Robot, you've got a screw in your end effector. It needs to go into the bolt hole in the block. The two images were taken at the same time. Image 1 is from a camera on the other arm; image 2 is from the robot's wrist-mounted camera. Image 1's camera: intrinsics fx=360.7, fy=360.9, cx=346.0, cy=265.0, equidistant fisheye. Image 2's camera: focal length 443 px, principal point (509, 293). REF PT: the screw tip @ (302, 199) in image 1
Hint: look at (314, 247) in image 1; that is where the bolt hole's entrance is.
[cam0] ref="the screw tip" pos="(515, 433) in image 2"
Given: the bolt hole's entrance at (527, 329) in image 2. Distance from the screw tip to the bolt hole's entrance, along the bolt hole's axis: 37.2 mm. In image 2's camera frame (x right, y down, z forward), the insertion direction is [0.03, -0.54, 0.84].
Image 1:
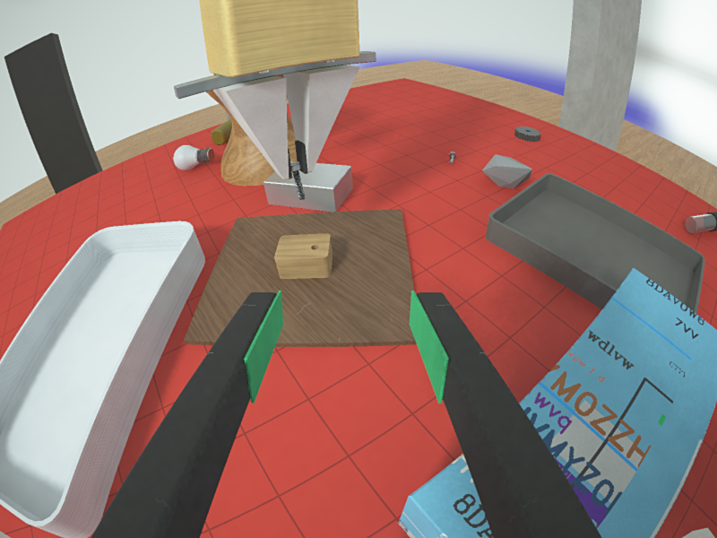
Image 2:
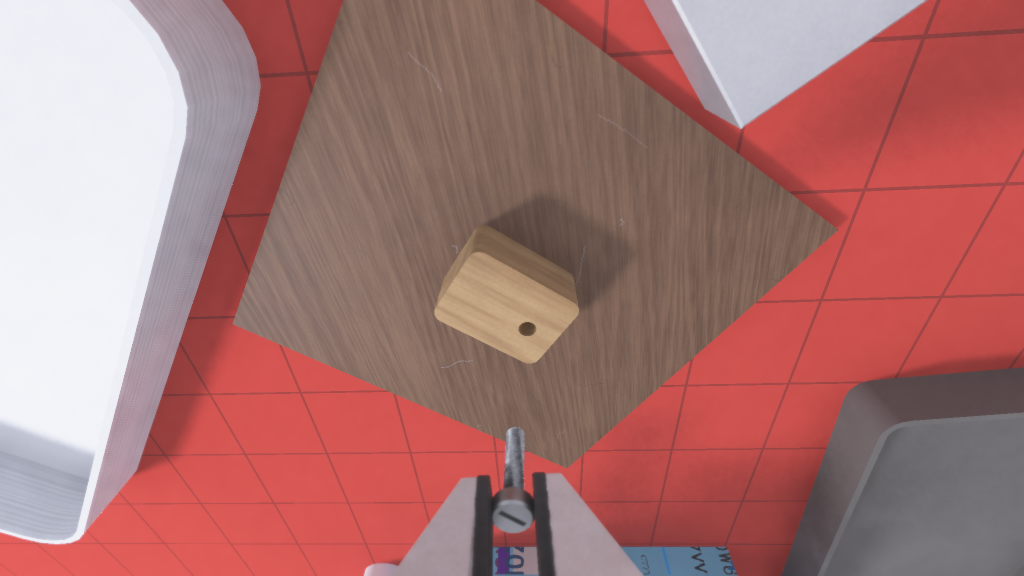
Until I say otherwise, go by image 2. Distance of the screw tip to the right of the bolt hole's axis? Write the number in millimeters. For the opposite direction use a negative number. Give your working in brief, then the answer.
Tip at (515, 433), bolt hole at (527, 329)
Gap along the axis ≈ 37.2 mm
Pushed straight in, it lands at (517, 328)
Its miss has a component of 9.6 px to the left
Scale that way ≈ 3.48 px/mm
Offset = 9.6 / 3.48 = 2.8 mm
=> -2.8
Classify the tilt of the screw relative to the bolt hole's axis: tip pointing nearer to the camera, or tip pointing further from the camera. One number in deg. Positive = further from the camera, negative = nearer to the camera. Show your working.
If it were straight, the screw would be seen about 50° from end-on
It's seen about 39° from end-on
Its rear end leans 50 - 39 = 11° nearer to the camera, so its tip points further from the camera
=> 11
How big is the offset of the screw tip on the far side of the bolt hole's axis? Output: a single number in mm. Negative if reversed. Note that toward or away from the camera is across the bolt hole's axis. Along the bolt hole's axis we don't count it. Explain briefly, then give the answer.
Image 2: tip at (515, 433), bolt hole at (527, 329)
Image 1: tip at (302, 199), bolt hole at (314, 247)
Let g be the gap along the axis, d the offset away from image 2's camera, and s the offset to the right in image 2
s ≈ -2.8 mm
In image 2 it looks 22.6 mm out along the axis: 0.61 g + 0.79 d + 0.01 s = 22.6
In image 1 it looks 28.9 mm out along the axis: 0.79 g - 0.57 d + 0.22 s = 28.9
Solving: g = 37.3 mm, d = -0.1 mm
=> -0.1
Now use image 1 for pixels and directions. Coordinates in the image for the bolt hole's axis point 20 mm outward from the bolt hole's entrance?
(310, 221)
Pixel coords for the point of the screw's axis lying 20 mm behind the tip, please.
(294, 166)
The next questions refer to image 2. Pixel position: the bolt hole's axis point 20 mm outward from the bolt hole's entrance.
(527, 378)
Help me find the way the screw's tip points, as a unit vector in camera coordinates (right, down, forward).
[0.04, -0.37, 0.93]
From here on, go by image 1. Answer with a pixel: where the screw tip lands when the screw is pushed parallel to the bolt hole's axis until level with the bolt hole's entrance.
(311, 248)
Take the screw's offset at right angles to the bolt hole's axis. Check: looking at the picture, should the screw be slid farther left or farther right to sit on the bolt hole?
Farther right
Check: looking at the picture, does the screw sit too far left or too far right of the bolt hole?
Too far left
